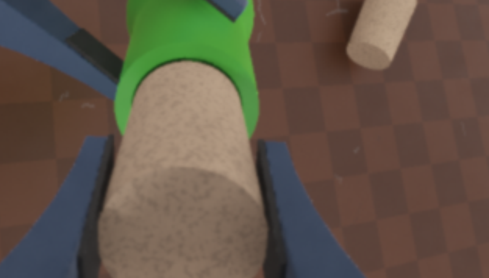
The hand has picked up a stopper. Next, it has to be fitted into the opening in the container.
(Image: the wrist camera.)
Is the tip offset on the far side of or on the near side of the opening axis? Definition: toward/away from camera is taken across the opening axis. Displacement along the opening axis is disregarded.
Near side
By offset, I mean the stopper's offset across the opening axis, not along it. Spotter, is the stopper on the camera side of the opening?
Yes
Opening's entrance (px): (186, 108)
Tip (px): (186, 111)
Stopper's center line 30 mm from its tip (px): (184, 200)
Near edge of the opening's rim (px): (188, 57)
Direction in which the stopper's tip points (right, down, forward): [0.00, -0.34, 0.94]
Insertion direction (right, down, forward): [0.00, -0.34, 0.94]
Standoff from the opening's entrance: 5.2 mm
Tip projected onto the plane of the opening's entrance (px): (187, 99)
